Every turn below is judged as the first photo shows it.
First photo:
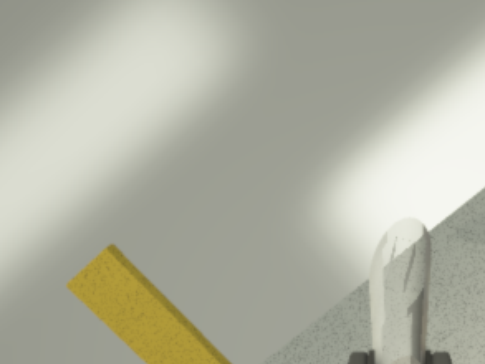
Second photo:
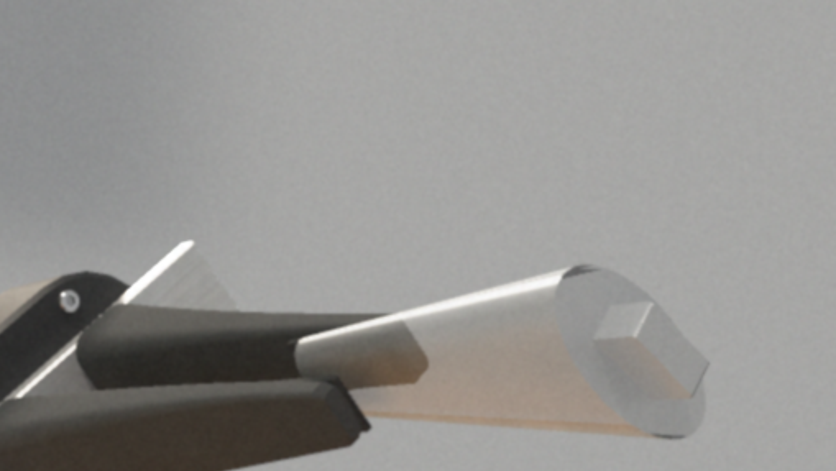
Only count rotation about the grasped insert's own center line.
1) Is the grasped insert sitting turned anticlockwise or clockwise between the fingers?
Clockwise
